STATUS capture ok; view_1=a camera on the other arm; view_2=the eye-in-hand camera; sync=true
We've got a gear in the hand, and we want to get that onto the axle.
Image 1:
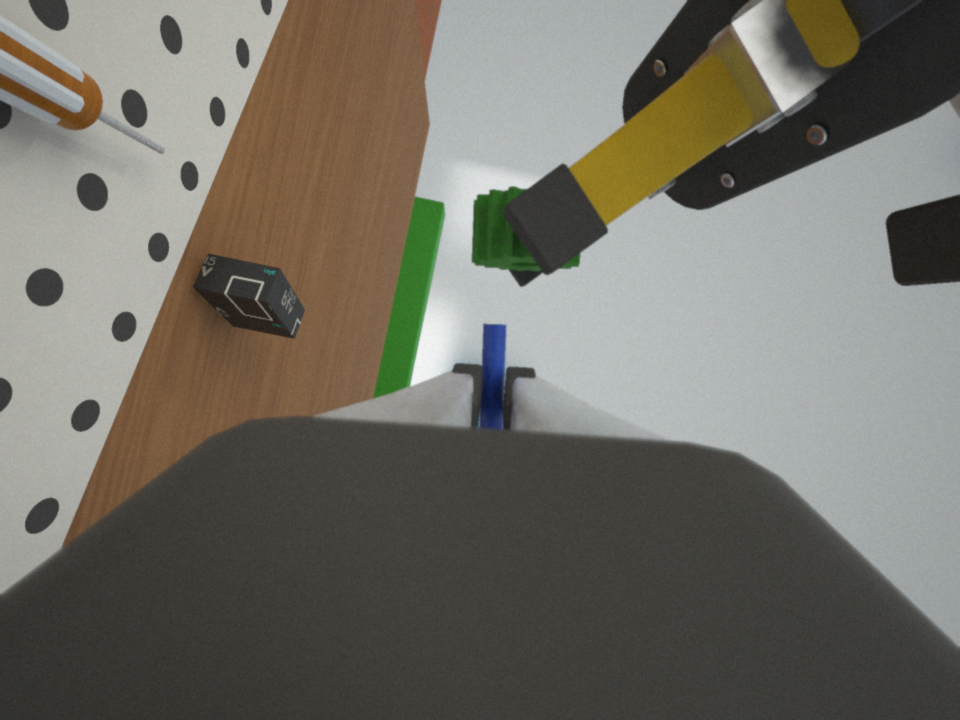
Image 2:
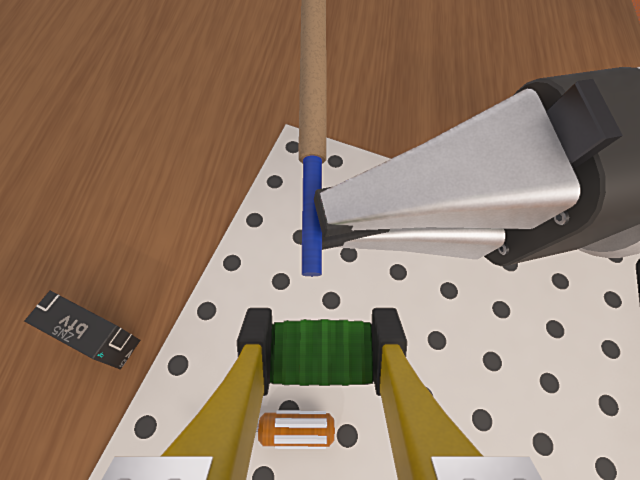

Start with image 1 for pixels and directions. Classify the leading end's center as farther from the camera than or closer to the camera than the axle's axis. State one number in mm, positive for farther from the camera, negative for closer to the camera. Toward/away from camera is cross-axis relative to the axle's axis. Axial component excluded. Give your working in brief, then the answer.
Image 1: leading end at (525, 264), axle at (494, 324)
Image 2: leading end at (321, 323), axle at (311, 274)
Let g be the gap along the axis, d the offset away from image 1's camera, and s the offset to the right in image 1
s ≈ 7.8 mm
In image 1 it looks 16.5 mm out along the axis: 1.0 g = 16.5
In image 2 it looks 3.2 mm across the axis (right is positive): -0.99 d + 0.11 s = 3.2
Solving: g = 16.5 mm, d = -2.4 mm
Answer: -2.4
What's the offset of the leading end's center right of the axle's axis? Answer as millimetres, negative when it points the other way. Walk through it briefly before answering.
Leading end at (525, 264), axle at (494, 324)
Gap along the axis ≈ 16.5 mm
Pushed straight on, it lands at (522, 324)
Its miss has a component of 27.7 px right
Scale that way ≈ 3.56 px/mm
Offset = 27.7 / 3.56 = 7.8 mm
Answer: 7.8
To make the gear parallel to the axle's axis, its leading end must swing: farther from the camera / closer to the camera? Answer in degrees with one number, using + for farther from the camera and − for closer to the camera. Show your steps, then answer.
If it were straight, the gear would be seen about 97° from end-on
It's seen about 97° from end-on
Its rear end leans 97 - 97 = 0°
Answer: 0
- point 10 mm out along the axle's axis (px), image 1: (496, 288)
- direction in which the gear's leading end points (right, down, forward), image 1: [-0.03, 0.99, 0.10]
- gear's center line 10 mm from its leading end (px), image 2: (321, 359)
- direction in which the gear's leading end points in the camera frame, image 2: [0.00, -0.96, 0.29]
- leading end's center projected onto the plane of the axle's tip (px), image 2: (321, 269)
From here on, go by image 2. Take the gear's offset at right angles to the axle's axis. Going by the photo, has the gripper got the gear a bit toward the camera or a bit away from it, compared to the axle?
A bit toward the camera, 7.4 mm.
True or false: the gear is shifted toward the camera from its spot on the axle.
True
